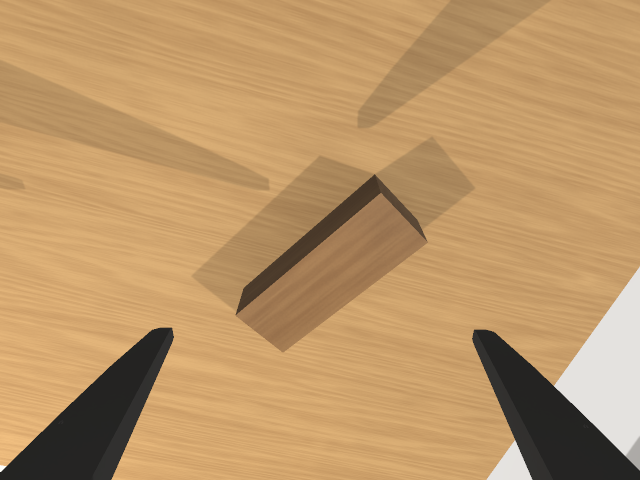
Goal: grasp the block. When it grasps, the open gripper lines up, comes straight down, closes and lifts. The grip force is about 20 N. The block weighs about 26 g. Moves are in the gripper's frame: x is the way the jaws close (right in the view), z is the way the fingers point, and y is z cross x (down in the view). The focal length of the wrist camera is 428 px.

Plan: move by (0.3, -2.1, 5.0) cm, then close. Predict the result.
It slips out as the fingers close.

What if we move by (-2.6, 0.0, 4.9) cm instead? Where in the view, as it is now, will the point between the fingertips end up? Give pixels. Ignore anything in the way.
(258, 251)

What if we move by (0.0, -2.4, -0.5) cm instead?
(322, 273)

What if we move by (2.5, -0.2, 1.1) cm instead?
(401, 304)
